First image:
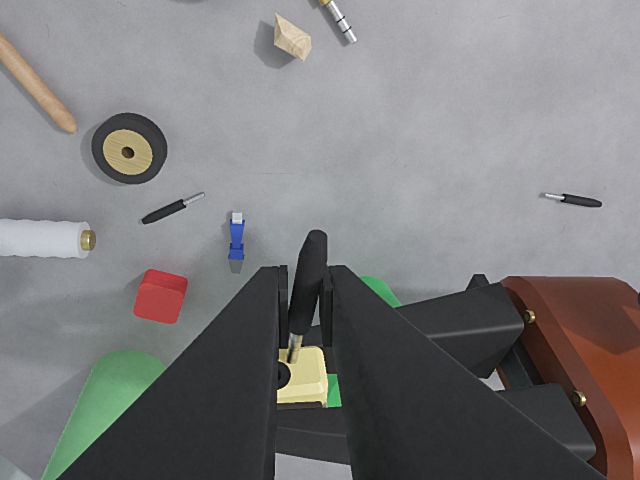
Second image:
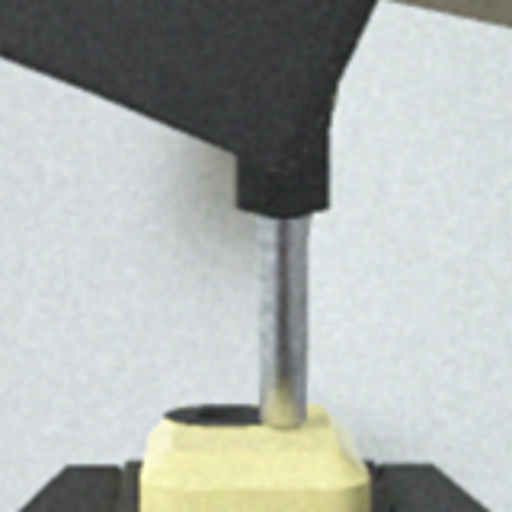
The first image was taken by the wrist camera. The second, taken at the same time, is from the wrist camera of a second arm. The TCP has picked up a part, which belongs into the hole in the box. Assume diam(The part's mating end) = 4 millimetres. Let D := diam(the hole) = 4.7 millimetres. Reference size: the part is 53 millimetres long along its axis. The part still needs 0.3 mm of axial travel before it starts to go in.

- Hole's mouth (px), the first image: [274, 375]
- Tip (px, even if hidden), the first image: [291, 359]
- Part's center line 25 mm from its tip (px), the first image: [301, 309]
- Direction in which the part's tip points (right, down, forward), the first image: [-0.16, 0.74, 0.65]
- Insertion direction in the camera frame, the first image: [-0.03, 0.74, 0.67]
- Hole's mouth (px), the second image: [224, 415]
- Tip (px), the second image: [283, 424]
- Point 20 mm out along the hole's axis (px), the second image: [224, 179]
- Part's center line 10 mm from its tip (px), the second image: [283, 306]
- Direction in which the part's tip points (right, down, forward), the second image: [0.00, 0.95, 0.30]
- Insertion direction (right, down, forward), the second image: [-0.01, 0.98, 0.17]
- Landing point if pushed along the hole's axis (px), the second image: [283, 428]
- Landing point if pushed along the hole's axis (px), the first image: [291, 360]
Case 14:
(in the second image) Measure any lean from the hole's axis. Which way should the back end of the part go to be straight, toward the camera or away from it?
Away from the camera, by 8°.
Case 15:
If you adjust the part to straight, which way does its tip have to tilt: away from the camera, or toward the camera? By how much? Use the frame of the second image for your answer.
Toward the camera, 8 degrees
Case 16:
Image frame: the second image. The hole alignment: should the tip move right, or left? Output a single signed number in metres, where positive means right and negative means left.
-0.0049
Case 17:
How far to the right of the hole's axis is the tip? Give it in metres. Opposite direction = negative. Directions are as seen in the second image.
+0.0049
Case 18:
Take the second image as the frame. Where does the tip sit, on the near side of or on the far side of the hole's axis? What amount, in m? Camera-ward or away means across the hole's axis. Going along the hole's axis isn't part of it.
0.0056 m to the near side
